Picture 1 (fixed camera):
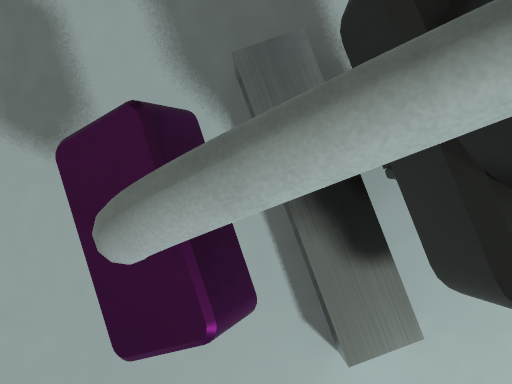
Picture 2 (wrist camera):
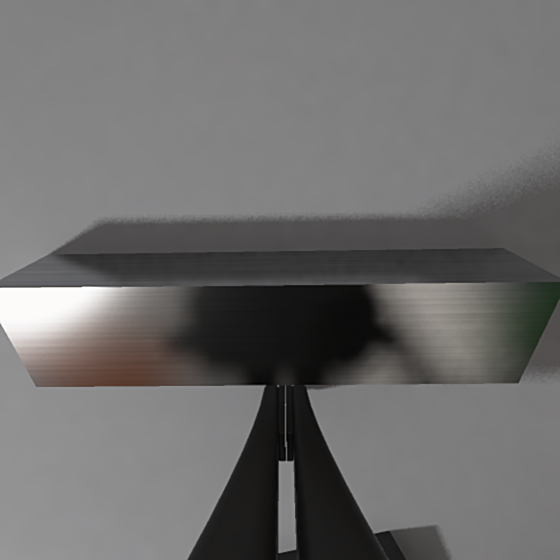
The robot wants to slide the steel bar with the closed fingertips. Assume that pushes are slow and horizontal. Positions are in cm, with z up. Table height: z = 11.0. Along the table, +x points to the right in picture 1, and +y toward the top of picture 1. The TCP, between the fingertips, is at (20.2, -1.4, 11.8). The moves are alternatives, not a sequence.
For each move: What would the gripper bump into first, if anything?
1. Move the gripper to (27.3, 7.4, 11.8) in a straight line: Nothing
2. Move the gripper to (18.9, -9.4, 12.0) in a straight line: The steel bar
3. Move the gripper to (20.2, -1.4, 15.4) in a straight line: Nothing
